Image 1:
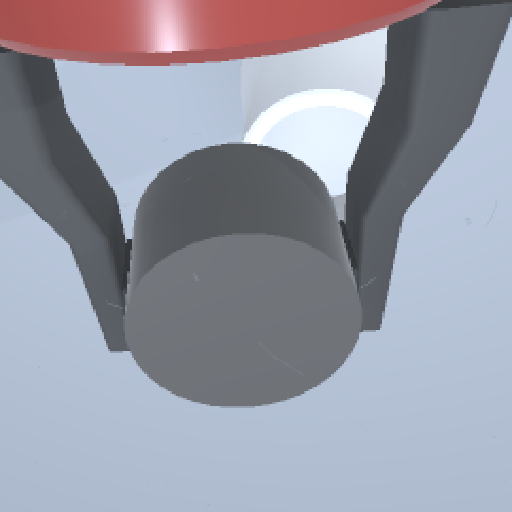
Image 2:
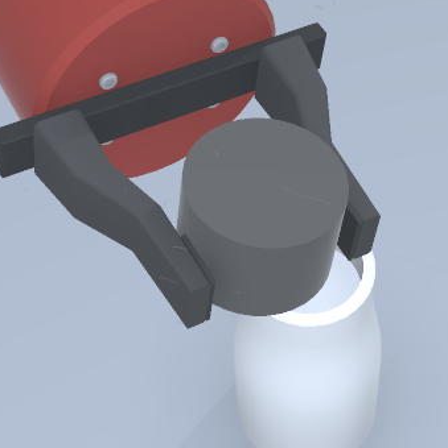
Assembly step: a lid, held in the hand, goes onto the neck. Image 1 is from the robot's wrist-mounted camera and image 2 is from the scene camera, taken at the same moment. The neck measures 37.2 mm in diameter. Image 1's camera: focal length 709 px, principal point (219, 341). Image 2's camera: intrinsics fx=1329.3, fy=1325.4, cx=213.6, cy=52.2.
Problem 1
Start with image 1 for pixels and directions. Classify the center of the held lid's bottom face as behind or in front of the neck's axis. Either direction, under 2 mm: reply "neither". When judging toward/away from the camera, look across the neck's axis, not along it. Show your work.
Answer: Image 1: leading end at (235, 234), neck at (322, 170)
Image 2: leading end at (253, 249), neck at (308, 264)
Let g be the gap along the axis, d the offset away from image 1's camera, and s the offset to the right in image 1
s ≈ -16.9 mm
In image 1 it looks 12.4 mm out along the axis: 0.52 g + 0.85 d + 0.09 s = 12.4
In image 2 it looks 3.5 mm out along the axis: 0.52 g - 0.77 d + 0.37 s = 3.5
Solving: g = 22.6 mm, d = 2.6 mm
Answer: Behind

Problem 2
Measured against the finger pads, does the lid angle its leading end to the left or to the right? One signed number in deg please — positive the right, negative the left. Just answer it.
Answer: 0

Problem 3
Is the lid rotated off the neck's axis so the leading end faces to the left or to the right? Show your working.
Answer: Leading end at (235, 234)
20 mm back along its center line: (240, 298)
If it were straight, that would be at (224, 299)
The difference has a component of 16.2 px to the right
At about 5.49 px/mm, that's 16.2 / 5.49 = 3.0 mm
Its tail end leans asin(3.0 / 20) = 9° that way, so its leading end points to the left
Answer: Left

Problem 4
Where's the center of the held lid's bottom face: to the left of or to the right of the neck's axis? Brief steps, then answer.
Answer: Leading end at (235, 234), neck at (322, 170)
Gap along the axis ≈ 22.6 mm
Pushed straight on, it lands at (245, 174)
Its miss has a component of 76.2 px to the left
Scale that way ≈ 4.51 px/mm
Offset = 76.2 / 4.51 = 16.9 mm
Answer: Left
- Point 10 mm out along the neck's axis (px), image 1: (321, 196)
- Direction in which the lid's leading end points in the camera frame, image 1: [-0.03, -0.69, 0.72]
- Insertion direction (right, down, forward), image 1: [0.12, -0.70, 0.70]
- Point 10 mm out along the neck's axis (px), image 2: (308, 245)
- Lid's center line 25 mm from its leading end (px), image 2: (264, 189)
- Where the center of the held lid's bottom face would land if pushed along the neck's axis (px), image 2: (255, 293)

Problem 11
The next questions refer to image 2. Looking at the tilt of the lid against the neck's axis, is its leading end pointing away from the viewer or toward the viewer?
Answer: Toward

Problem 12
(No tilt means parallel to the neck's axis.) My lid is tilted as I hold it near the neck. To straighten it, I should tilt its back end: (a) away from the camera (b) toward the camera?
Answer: b
